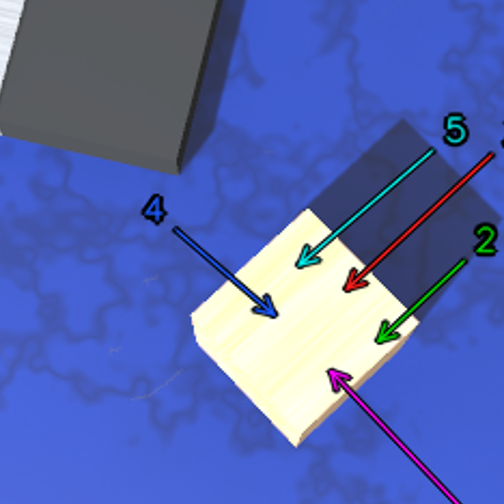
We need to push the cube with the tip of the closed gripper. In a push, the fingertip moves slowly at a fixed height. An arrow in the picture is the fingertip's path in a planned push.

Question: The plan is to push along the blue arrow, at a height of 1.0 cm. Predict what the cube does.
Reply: It slides along with almost no turn.
